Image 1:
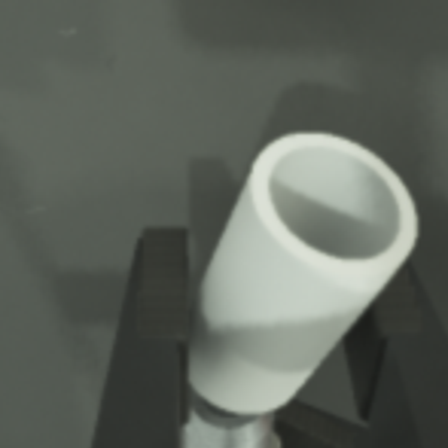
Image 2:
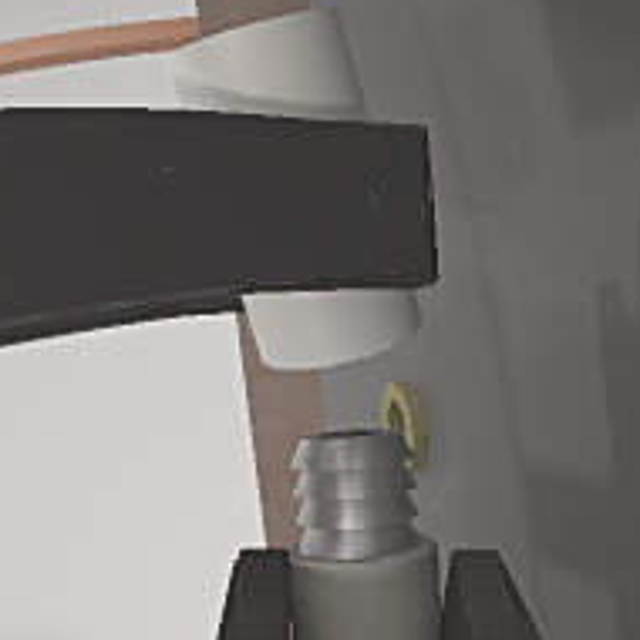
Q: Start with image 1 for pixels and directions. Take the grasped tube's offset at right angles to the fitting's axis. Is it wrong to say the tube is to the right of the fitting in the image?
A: No
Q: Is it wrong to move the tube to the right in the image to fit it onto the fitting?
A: Yes
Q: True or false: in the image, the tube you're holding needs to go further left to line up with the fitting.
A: True
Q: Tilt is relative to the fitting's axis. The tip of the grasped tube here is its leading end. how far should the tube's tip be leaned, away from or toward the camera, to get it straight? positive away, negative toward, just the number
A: -14°
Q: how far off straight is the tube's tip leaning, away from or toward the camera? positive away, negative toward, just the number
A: +14°
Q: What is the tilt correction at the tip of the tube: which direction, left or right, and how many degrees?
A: Right, 15°
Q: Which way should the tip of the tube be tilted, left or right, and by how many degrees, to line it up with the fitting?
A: Right, 15 degrees
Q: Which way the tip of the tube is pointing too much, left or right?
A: It points too much to the left.
